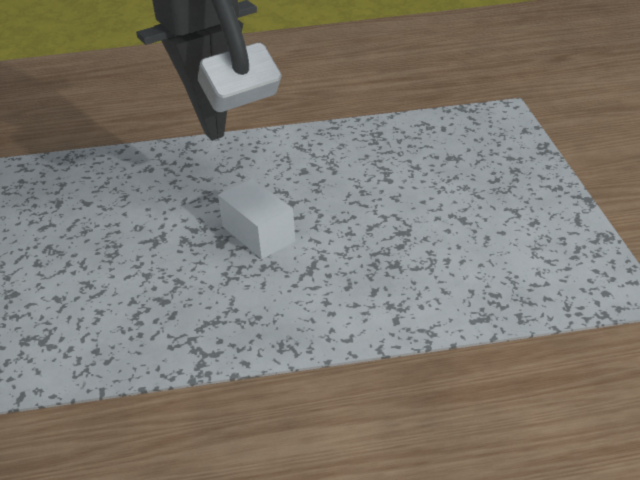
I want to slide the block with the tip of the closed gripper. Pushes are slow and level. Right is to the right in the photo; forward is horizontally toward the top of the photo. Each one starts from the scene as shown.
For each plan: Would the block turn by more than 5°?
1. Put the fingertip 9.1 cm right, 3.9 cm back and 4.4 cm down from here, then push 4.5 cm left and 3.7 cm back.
Yes.
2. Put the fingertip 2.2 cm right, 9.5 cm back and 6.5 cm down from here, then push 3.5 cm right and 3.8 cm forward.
Yes.
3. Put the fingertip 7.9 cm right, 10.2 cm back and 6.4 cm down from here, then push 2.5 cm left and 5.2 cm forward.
Yes.
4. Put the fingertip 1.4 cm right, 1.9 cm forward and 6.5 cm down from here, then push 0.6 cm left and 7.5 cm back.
Yes.
